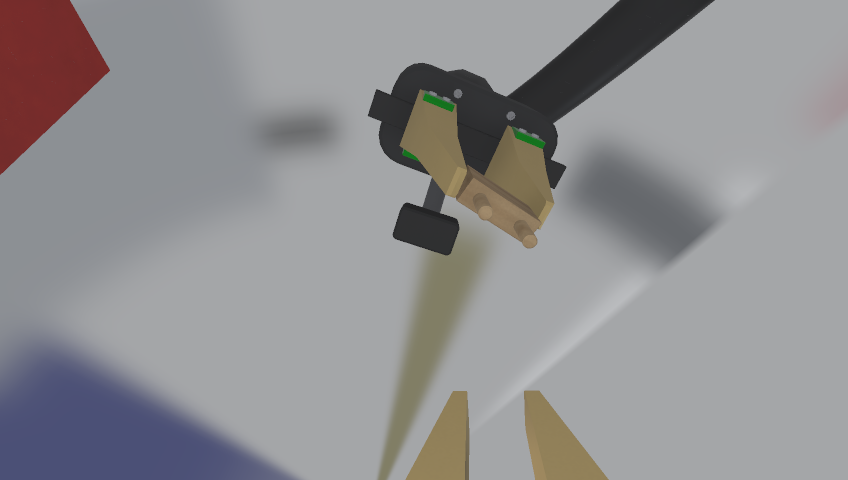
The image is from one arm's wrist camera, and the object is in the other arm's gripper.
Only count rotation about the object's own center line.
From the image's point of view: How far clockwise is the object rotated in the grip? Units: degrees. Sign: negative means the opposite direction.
12.2
